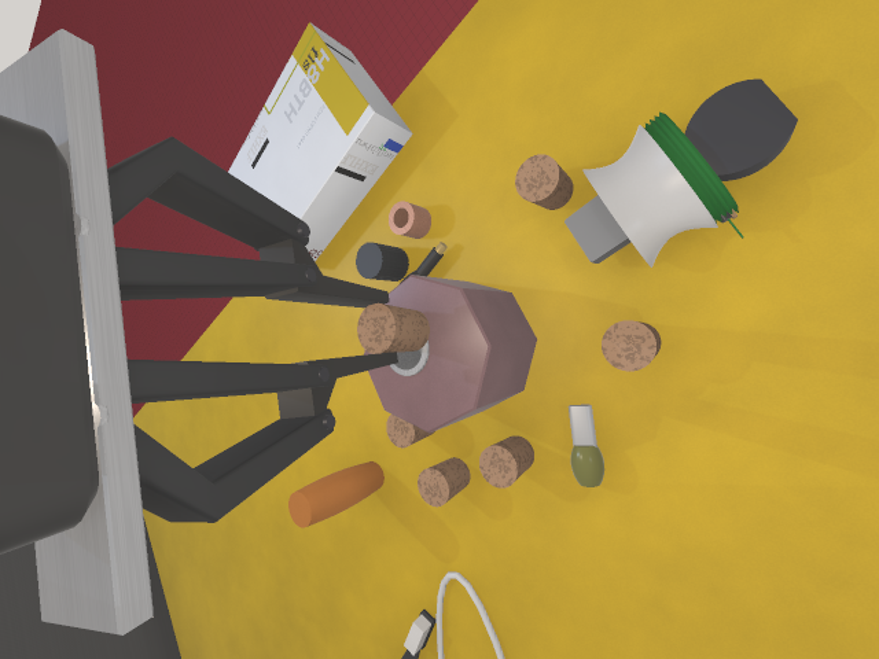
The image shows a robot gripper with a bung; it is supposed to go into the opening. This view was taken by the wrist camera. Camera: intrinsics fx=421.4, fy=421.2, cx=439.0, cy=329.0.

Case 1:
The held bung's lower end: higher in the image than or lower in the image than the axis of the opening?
Higher
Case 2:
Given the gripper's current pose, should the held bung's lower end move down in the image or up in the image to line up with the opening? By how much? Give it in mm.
Down, 8.4 mm
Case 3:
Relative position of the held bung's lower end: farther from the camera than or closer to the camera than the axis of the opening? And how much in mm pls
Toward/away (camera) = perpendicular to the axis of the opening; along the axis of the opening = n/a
Closer, 9.1 mm
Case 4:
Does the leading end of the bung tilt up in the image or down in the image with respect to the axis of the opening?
Down
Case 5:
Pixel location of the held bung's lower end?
x=413, y=330
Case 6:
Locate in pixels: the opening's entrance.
x=404, y=348
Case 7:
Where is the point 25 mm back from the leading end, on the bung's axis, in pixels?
x=378, y=328
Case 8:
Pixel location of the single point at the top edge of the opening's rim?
x=402, y=326
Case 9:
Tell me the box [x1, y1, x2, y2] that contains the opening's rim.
[388, 326, 422, 370]
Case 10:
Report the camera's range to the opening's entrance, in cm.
21.5 cm
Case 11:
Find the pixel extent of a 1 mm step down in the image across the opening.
2.0
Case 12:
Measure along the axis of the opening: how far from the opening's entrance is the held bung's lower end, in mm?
3.5 mm
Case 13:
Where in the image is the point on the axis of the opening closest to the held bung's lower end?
x=400, y=348
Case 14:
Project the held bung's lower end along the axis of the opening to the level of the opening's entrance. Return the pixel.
x=417, y=330
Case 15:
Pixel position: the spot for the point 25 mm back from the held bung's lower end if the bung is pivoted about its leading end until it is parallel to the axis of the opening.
x=378, y=332
